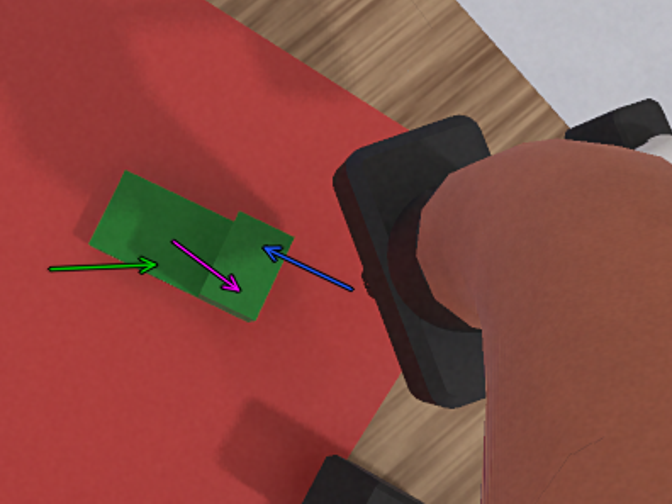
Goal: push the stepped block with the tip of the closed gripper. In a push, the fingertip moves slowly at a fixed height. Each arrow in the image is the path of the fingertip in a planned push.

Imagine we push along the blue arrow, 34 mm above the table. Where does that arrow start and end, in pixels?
From (351, 289) to (265, 248)

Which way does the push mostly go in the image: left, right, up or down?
left

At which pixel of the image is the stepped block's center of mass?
(217, 257)

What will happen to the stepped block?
It slides, and turns counterclockwise by about 15° (seen from above).
